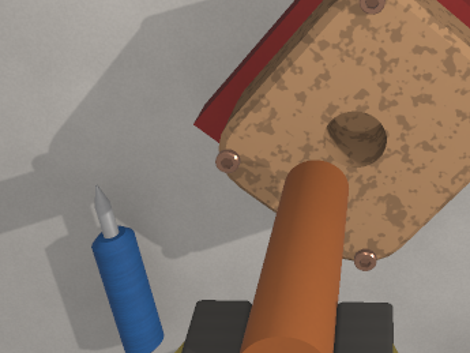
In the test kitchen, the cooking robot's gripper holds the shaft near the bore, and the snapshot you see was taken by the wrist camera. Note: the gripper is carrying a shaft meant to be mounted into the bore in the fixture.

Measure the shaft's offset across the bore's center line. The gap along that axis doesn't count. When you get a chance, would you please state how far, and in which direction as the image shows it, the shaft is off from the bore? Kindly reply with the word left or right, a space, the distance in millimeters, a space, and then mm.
left 7.1 mm
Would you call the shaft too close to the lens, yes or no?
No
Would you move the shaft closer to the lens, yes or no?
Yes
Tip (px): (316, 188)
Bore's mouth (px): (355, 139)
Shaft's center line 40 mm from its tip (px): (292, 323)
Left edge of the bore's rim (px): (323, 135)
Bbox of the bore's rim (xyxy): [323, 111, 386, 167]
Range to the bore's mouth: 15.8 cm
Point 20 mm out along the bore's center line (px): (350, 188)
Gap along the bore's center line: 9.2 mm
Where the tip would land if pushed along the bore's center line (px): (320, 166)
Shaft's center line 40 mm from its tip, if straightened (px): (292, 323)
